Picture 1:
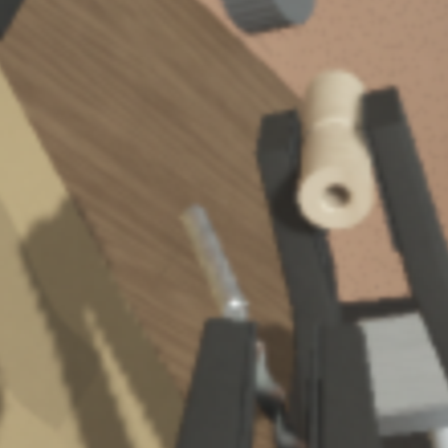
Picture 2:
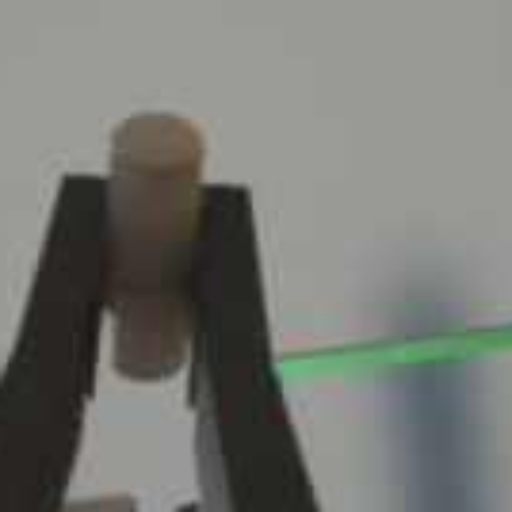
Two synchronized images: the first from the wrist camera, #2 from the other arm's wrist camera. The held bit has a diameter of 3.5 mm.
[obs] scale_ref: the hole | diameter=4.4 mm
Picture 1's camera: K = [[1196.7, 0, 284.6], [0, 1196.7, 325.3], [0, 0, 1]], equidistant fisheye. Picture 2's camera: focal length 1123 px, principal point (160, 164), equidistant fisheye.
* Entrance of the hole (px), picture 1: (336, 198)
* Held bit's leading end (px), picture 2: (274, 377)
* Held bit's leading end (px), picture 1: (193, 215)
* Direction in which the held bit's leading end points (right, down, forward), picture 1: [-0.29, -0.61, 0.74]
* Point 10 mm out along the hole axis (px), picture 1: (336, 234)
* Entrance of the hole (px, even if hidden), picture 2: (145, 354)
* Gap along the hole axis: 11 mm
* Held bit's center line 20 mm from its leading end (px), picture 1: (228, 297)

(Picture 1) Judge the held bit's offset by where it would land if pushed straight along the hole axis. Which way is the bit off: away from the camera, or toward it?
toward

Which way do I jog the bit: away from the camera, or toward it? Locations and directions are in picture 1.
away
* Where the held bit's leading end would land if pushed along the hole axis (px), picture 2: (283, 321)

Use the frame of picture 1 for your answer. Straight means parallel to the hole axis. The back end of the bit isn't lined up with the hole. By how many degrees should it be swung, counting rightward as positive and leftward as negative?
-19°

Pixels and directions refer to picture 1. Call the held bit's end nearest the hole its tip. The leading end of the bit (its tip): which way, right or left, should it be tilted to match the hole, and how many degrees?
Right, 19°
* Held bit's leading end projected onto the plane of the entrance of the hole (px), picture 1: (199, 177)
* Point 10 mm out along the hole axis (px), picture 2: (142, 408)
